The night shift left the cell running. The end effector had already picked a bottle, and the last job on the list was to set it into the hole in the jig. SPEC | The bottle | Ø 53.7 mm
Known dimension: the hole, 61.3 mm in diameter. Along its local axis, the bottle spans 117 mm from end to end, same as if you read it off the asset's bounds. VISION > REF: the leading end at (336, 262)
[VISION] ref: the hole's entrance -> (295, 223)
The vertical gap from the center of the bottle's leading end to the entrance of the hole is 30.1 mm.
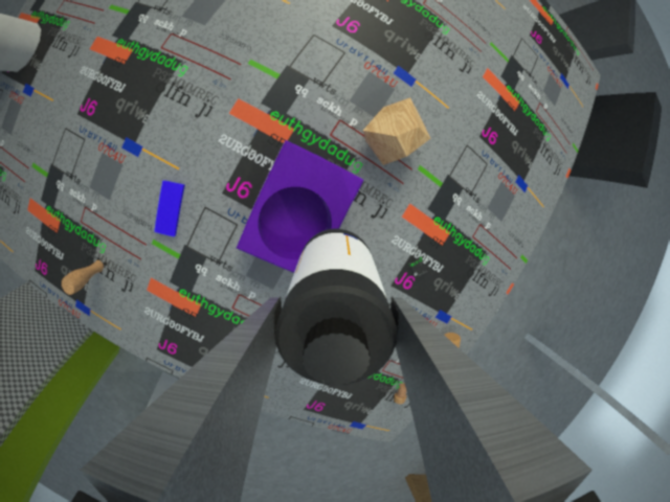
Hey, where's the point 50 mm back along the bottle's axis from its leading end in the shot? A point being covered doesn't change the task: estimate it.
(336, 290)

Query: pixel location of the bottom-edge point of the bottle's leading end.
(336, 292)

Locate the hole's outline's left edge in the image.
(258, 225)

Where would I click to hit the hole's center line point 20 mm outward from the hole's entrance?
(296, 228)

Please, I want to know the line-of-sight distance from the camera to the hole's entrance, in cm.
24.1 cm

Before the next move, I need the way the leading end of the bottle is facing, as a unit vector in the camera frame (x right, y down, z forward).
[0.00, -0.32, 0.95]

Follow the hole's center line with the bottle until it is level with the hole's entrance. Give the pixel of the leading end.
(329, 252)

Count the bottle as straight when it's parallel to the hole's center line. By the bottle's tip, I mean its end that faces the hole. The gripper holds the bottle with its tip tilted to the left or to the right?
The tip is tilted to the right.

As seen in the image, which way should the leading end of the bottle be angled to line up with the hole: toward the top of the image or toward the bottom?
bottom

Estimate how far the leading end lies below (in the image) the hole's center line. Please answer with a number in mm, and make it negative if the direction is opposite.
25.7

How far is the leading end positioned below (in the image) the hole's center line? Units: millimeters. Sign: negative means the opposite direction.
25.7
